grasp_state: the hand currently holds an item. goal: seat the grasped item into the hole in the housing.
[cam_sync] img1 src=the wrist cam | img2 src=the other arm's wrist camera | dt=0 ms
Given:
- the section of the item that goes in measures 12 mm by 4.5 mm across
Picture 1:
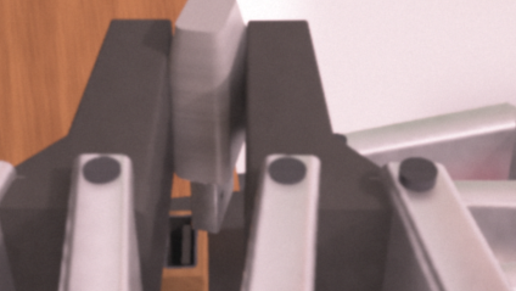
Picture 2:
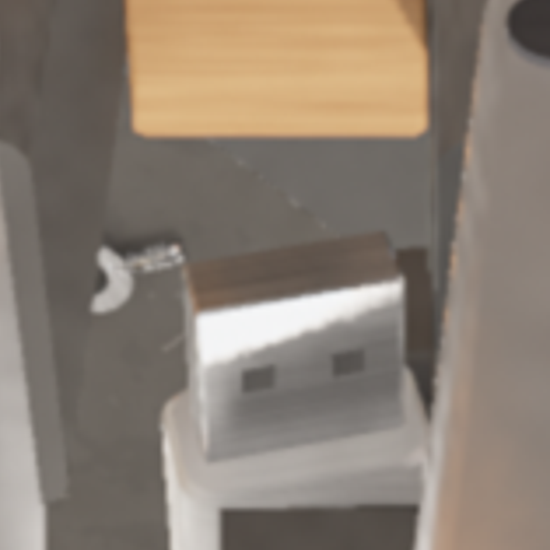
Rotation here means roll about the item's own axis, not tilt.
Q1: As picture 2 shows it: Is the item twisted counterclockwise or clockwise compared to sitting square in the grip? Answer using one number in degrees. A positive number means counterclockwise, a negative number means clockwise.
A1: 12
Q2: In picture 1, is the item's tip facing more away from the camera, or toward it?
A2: Away
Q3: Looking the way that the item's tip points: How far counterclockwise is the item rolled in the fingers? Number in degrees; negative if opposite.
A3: -12
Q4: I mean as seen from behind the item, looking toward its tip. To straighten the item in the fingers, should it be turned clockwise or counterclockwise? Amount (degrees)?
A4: Counterclockwise, 12°
